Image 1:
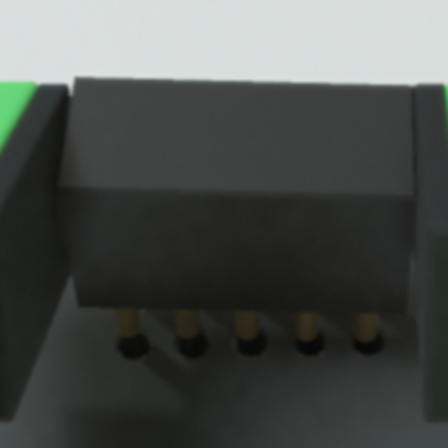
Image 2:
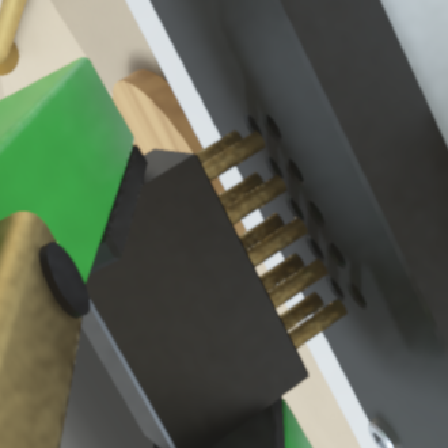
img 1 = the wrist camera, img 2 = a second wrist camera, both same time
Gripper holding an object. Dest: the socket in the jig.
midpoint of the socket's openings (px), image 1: (252, 317)
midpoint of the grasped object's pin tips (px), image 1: (249, 303)
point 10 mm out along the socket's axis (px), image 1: (249, 250)
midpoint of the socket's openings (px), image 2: (305, 211)
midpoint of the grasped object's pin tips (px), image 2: (290, 223)
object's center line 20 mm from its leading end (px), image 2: (133, 325)
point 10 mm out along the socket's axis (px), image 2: (228, 261)
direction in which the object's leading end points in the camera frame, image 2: [0.80, -0.52, 0.30]
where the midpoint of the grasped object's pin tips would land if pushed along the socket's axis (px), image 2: (305, 213)
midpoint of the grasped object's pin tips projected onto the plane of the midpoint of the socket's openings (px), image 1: (249, 316)
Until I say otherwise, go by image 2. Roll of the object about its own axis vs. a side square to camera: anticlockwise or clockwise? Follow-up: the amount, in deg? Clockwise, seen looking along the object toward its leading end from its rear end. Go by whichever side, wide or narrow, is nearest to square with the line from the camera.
clockwise, 20°
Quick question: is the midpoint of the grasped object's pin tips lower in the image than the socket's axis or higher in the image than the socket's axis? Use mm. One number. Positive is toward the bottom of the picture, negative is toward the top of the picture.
0.2
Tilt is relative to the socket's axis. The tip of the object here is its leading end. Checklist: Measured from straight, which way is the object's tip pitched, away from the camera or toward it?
The tip is pitched 2° away from the camera.
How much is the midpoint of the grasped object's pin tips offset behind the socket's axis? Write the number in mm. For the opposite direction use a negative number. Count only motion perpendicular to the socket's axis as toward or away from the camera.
0.2
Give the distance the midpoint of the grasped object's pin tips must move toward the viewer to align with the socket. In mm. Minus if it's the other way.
0.2
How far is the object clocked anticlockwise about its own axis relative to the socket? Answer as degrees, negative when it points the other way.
-2
